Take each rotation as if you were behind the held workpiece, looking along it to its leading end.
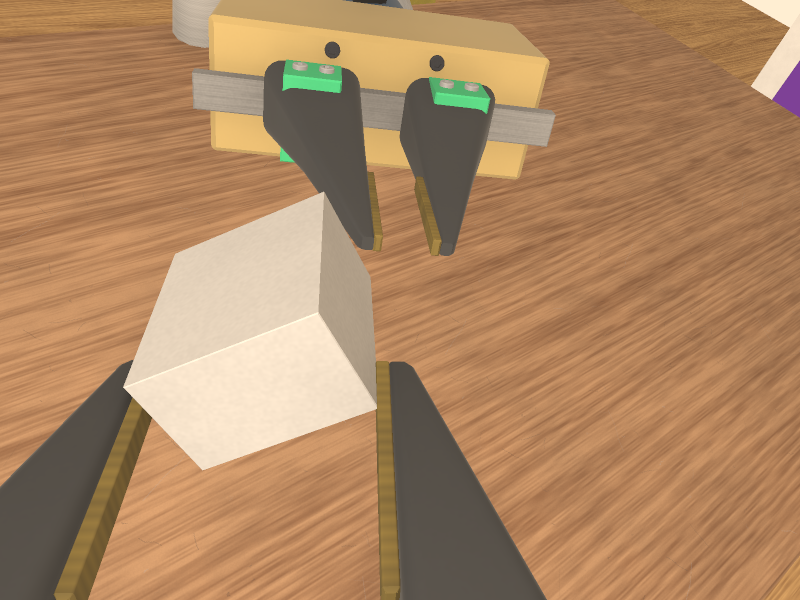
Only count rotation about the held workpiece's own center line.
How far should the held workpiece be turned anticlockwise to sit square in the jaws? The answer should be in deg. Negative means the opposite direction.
-26
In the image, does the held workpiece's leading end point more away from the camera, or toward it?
Away
